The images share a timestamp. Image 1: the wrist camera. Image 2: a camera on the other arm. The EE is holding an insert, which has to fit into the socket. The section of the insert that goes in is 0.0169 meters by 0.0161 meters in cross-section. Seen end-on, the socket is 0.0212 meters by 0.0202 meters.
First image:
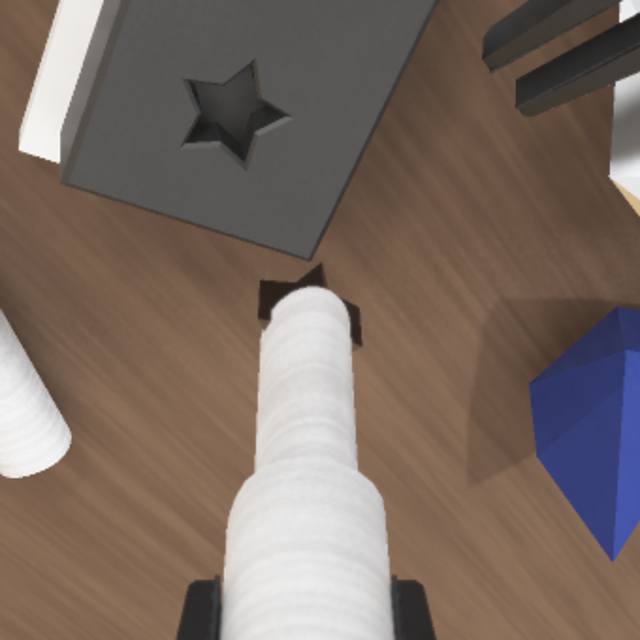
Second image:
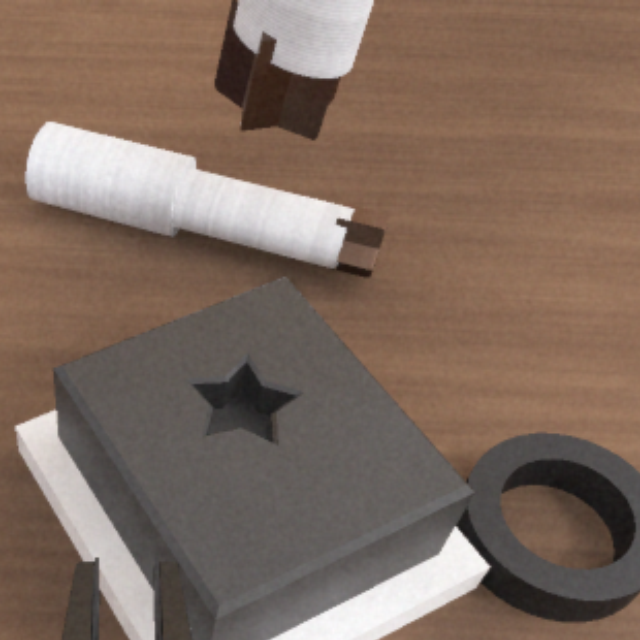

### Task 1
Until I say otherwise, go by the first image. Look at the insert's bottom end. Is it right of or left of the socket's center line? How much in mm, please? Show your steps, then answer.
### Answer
Tip at (304, 306), socket at (231, 116)
Gap along the axis ≈ 68.8 mm
Pushed straight in, it lands at (260, 116)
Its miss has a component of 28.1 px right
Scale that way ≈ 4.96 px/mm
Offset = 28.1 / 4.96 = 5.7 mm
So: right, 5.7 mm
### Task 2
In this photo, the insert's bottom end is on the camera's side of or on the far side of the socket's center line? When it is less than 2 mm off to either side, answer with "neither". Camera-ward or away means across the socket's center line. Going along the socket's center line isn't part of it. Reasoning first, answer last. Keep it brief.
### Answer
The first image: tip at (304, 306), socket at (231, 116)
The second image: tip at (274, 107), socket at (243, 400)
Let g be the gap along the axis, d the offset away from the first image's camera, and s the offset to the right in the first image
s ≈ 5.7 mm
In the first image it looks 31.3 mm out along the axis: 0.44 g + 0.9 d - 0.02 s = 31.3
In the second image it looks 40.1 mm out along the axis: 0.64 g + 0.22 d - 0.74 s = 40.1
Solving: g = 68.8 mm, d = 1.3 mm
So: neither
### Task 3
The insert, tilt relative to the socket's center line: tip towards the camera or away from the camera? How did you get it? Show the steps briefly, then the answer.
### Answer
Tip at (304, 306)
50 mm back along its center line: (305, 501)
If it were straight, that would be at (353, 513)
The difference has a component of 18.7 px towards the camera
At about 5.45 px/mm, that's 18.7 / 5.45 = 3.4 mm
Its rear end leans asin(3.4 / 50) = 4° that way, so its tip points away from the camera
So: away
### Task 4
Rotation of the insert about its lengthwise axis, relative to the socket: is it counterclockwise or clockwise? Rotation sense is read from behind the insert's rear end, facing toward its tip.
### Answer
counterclockwise
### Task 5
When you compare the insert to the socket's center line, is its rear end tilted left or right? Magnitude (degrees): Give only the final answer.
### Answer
left, 7°
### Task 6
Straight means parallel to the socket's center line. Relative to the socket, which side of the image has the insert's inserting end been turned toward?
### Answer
Right
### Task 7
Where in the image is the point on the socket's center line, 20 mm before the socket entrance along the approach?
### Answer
(241, 163)
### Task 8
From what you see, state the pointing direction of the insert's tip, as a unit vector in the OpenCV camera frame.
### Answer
[0.01, -0.64, 0.77]
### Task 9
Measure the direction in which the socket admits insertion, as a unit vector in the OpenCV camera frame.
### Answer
[-0.12, -0.67, 0.73]
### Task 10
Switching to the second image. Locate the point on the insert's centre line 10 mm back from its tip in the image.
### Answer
(293, 36)
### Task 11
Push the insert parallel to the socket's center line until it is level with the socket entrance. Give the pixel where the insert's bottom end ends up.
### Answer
(224, 417)
